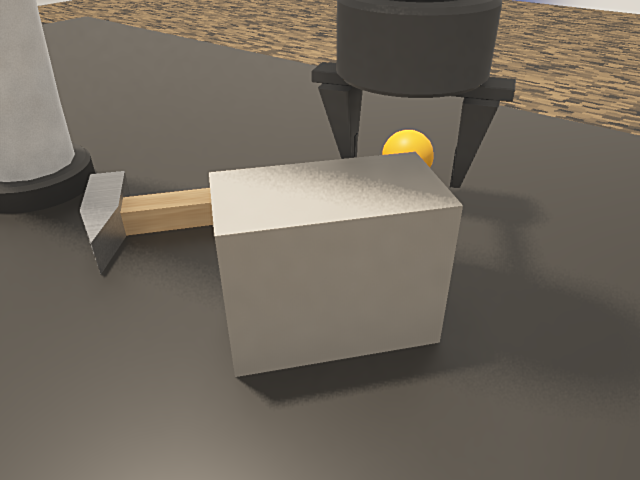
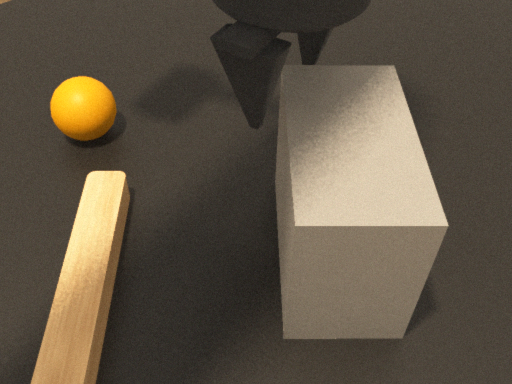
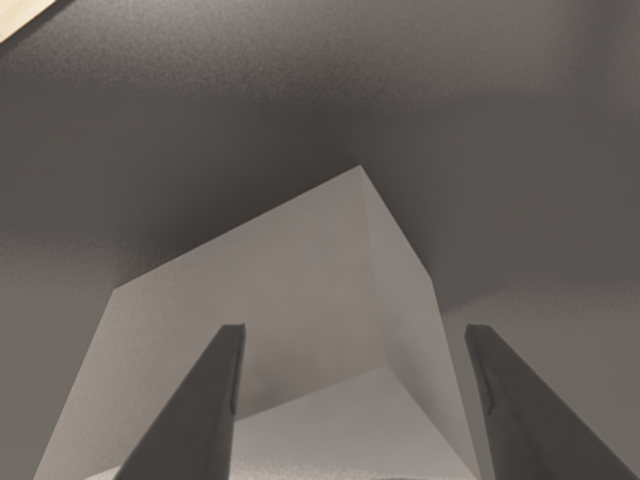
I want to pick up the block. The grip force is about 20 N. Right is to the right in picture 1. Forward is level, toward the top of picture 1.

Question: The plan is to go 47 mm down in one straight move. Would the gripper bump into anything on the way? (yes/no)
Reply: yes
